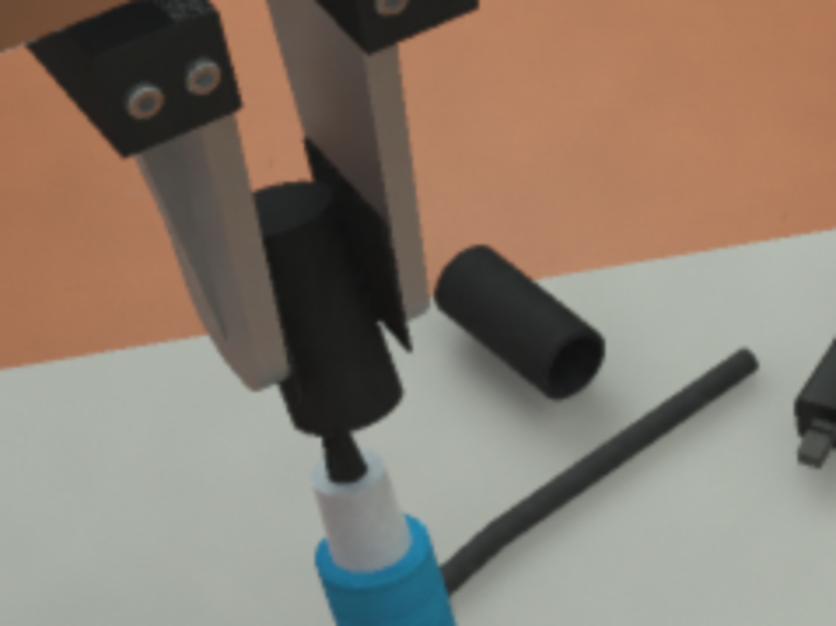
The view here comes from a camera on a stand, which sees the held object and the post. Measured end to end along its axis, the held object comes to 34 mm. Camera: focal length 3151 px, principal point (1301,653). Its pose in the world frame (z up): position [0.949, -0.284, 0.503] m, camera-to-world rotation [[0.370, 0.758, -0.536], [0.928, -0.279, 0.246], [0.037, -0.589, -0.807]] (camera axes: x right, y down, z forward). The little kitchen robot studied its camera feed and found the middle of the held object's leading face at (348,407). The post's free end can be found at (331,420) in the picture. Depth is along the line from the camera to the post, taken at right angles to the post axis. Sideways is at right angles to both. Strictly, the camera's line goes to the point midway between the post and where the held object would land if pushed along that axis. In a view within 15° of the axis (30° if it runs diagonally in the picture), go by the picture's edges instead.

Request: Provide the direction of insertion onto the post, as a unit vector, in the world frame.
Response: [0.19, 0.00, -0.98]
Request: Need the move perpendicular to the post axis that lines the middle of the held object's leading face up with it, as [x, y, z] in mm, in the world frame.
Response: [-1.6, -3.0, -0.3]
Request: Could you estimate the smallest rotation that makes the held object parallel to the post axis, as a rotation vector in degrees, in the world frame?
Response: [-3, 9, -1]
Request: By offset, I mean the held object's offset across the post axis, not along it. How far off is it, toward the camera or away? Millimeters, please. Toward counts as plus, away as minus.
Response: +1.7 mm
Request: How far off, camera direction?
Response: 1.7 mm too close to the camera.
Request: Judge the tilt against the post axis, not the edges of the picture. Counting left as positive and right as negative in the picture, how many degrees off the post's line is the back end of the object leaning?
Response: 2.7°
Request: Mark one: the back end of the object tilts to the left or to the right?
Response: left
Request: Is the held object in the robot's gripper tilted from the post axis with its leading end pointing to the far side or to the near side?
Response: near side
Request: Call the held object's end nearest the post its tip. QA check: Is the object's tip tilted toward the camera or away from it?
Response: The tip is tilted 9.4° toward the camera.
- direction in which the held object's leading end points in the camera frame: [0.14, 0.80, 0.58]
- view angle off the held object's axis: 63.0 degrees
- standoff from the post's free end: 2.8 mm
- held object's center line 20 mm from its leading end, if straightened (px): (315,301)
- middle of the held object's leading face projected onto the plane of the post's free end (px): (353,421)
